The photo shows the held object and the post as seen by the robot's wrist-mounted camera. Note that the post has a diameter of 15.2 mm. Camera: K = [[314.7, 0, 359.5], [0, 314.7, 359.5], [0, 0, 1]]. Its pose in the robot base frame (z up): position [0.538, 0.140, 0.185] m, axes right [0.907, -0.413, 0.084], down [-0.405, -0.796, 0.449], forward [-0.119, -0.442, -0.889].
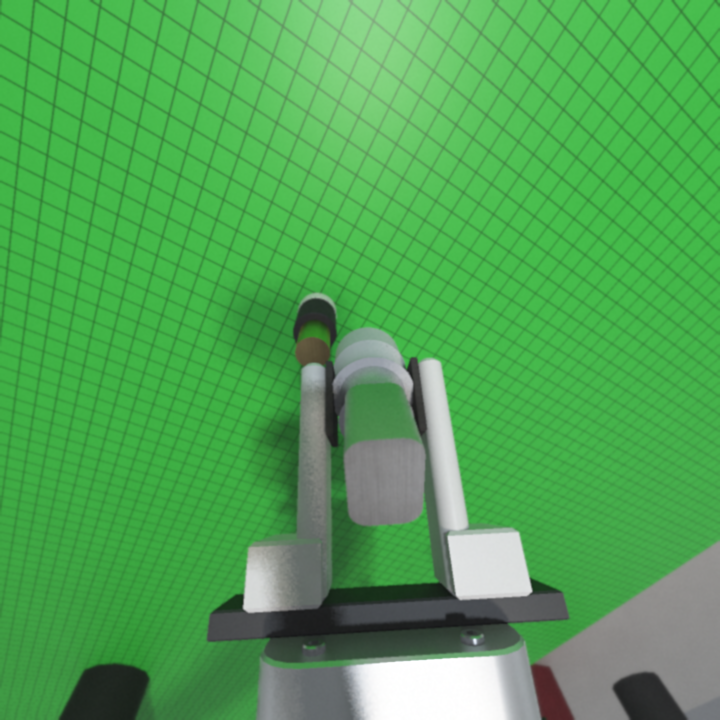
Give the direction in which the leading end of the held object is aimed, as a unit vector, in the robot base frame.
[0.02, -0.07, -1.00]

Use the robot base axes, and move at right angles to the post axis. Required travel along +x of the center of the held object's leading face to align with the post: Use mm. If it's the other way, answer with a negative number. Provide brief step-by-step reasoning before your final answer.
Move right ≈ -22.8 mm, along [0.92, -0.40, 0.00]
Move farther from the camera ≈ 1.9 mm, along [-0.40, -0.92, 0.00]
x: -22.8 × 0.92 + 1.9 × -0.4 = -21.7 mm
Final answer: -21.7

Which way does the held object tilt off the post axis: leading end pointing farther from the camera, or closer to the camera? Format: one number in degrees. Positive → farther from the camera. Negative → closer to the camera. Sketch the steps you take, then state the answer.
If it were straight, the held object would be seen about 27° from end-on
It's seen about 24° from end-on
Its rear end leans 27 - 24 = 3° closer to the camera, so its leading end points farther from the camera
Final answer: +3

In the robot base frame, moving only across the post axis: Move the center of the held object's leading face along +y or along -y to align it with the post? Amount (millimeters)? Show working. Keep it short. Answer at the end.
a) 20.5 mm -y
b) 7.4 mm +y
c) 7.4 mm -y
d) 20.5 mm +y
Move right ≈ -22.8 mm, along [0.92, -0.40, 0.00]
Move farther from the camera ≈ 1.9 mm, along [-0.40, -0.92, 0.00]
y: -22.8 × -0.4 + 1.9 × -0.92 = 7.4 mm
Final answer: b

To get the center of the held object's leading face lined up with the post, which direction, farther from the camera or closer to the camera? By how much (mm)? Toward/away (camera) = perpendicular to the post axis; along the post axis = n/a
1.9 mm farther

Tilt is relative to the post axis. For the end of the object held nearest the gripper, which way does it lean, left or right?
left

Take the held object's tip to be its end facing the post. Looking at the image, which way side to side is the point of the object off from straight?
Right

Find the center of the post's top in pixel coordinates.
(312, 353)

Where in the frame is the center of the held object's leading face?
(367, 357)

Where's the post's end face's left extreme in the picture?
(295, 354)

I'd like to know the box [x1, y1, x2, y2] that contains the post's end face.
[295, 337, 330, 368]

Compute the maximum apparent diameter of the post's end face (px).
35

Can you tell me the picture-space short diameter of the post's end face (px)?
31

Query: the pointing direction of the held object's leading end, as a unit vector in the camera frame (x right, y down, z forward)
[-0.04, -0.40, 0.91]

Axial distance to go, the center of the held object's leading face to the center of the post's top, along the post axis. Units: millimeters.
11.2 mm

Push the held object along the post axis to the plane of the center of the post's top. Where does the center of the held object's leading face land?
(364, 346)

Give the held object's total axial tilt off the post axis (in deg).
4
